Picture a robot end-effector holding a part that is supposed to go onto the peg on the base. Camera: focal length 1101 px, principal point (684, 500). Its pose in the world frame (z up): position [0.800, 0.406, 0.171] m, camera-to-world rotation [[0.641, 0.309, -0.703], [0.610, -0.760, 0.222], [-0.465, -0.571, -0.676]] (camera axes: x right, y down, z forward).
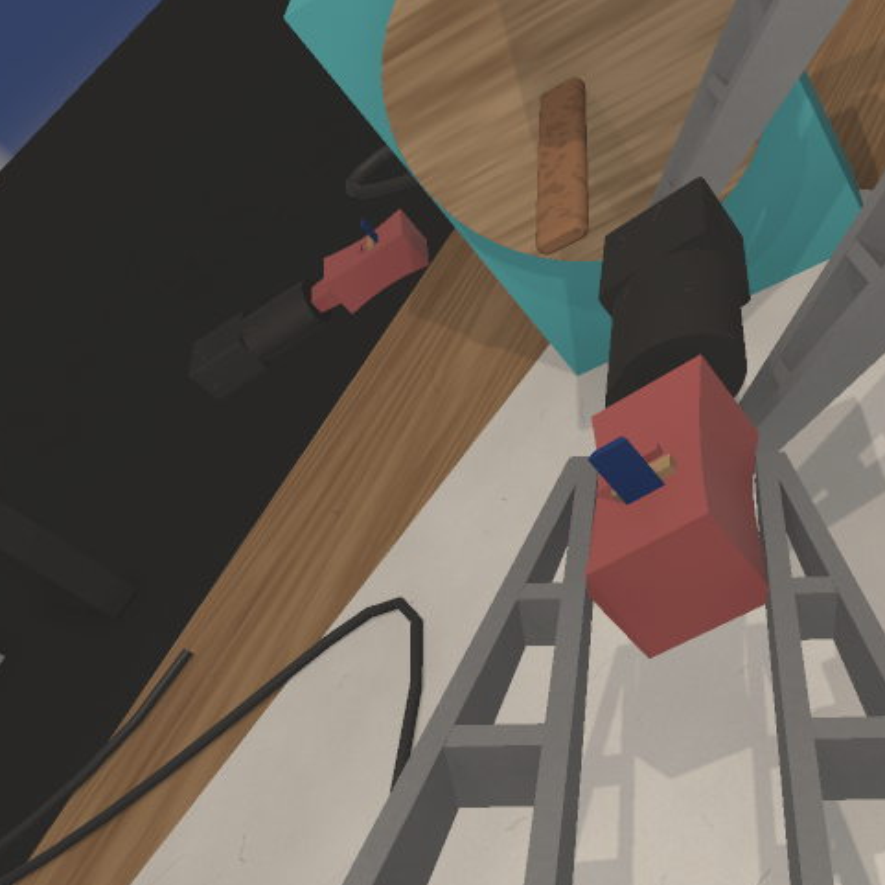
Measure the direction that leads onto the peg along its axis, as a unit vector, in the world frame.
[-0.75, 0.66, 0.00]
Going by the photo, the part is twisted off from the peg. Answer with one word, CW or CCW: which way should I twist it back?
CW
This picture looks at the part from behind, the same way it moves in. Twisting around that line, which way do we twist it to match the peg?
Clockwise.
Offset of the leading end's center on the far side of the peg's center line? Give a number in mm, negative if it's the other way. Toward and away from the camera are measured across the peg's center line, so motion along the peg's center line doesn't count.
-1
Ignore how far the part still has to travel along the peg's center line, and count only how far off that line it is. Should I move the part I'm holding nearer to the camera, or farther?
I should move it farther.
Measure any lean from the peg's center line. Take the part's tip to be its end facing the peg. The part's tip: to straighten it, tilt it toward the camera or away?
Toward, by 10°.
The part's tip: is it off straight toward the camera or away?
Away, by 10°.
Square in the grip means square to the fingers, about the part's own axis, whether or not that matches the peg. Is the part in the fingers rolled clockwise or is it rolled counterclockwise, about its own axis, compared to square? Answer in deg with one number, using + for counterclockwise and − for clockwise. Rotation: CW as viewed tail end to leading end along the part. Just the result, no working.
32
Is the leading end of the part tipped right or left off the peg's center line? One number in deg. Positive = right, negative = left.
3
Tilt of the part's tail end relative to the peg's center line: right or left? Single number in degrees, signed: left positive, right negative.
3
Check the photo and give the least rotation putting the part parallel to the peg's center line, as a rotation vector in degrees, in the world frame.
[7, 8, -1]
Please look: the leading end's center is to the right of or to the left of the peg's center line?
Right
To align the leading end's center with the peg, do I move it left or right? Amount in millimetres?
Left, 20 mm
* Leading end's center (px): (673, 238)
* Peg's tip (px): (562, 240)
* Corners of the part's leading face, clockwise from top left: (602, 236), (701, 173), (745, 240), (648, 298)
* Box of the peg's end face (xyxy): [541, 228, 582, 252]
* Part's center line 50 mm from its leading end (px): (675, 385)
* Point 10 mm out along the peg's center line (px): (562, 273)
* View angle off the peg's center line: 34 degrees
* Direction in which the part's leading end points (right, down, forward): [-0.01, -0.61, 0.79]
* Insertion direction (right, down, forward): [-0.07, -0.74, 0.67]
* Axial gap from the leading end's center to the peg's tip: 2 mm
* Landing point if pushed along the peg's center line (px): (673, 231)
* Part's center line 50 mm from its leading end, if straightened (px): (696, 431)
